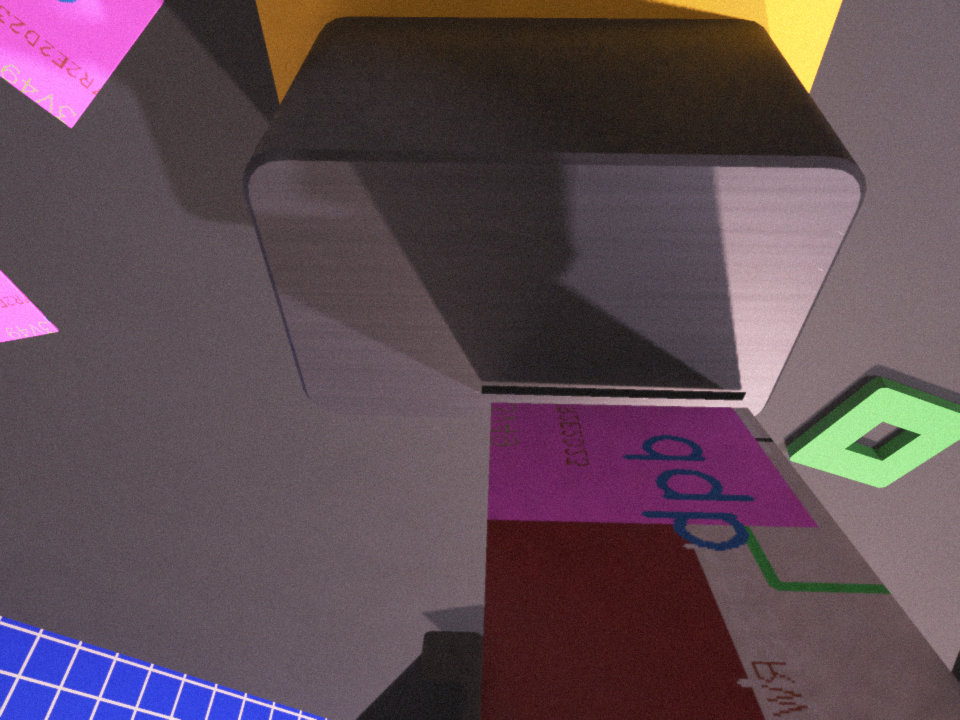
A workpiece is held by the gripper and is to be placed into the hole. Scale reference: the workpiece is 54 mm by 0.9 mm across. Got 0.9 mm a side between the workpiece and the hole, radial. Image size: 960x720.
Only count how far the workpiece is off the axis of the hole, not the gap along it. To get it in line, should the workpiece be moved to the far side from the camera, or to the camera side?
To the camera side, 1.3 mm.
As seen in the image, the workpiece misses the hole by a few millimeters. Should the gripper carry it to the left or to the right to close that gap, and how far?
To the left, 1.0 mm
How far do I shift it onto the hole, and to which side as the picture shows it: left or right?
1.0 mm to the left
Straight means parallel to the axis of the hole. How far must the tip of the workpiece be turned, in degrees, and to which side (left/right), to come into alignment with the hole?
6 degrees, right
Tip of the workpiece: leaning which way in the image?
Left
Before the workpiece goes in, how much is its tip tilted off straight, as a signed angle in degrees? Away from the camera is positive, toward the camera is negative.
+23°
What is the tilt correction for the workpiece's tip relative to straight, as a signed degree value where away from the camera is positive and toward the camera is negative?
-23°
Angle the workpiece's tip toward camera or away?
toward
